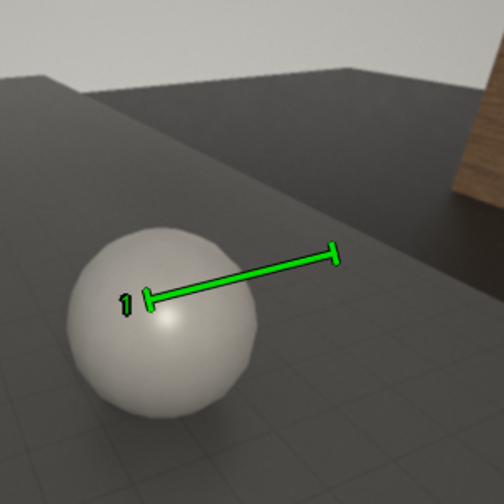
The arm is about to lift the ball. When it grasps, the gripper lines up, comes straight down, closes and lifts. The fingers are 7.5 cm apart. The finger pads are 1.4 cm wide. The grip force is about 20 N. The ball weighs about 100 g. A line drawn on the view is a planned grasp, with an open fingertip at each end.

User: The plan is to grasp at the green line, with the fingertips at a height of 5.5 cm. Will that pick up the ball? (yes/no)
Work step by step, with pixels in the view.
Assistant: Open fingertips: [148, 300] and [334, 253]
Way in: a finger hits the ball at [138, 264].
Answer: no
